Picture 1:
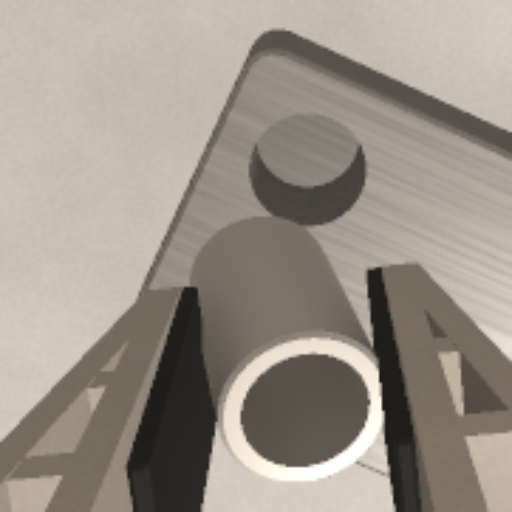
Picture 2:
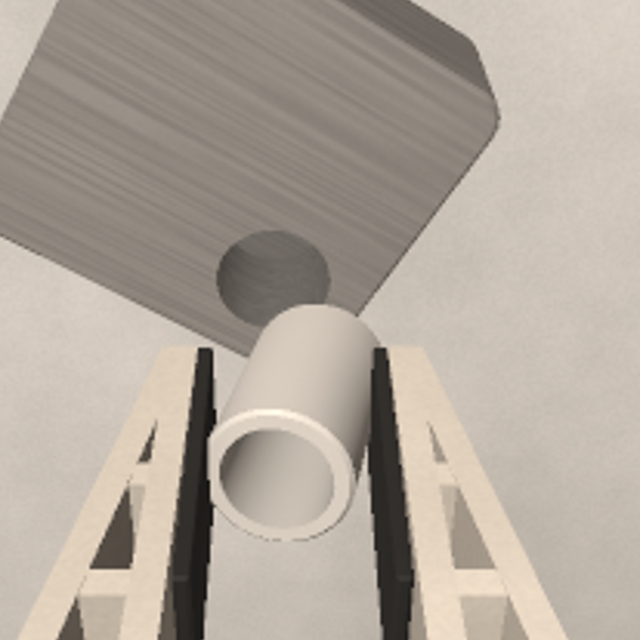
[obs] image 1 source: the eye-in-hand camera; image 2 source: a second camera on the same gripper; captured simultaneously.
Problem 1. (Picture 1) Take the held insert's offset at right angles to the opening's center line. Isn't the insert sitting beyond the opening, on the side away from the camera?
Yes

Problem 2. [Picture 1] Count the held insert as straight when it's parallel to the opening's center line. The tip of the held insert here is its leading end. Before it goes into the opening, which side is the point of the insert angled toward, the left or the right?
It's angled toward the left.

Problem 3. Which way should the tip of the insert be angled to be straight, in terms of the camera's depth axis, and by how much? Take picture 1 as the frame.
Away from the camera, 6°

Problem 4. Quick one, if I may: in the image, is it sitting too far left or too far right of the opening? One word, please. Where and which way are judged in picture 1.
left

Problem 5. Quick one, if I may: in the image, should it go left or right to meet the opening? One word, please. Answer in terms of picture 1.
right

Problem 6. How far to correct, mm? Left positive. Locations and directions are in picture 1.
-6 mm
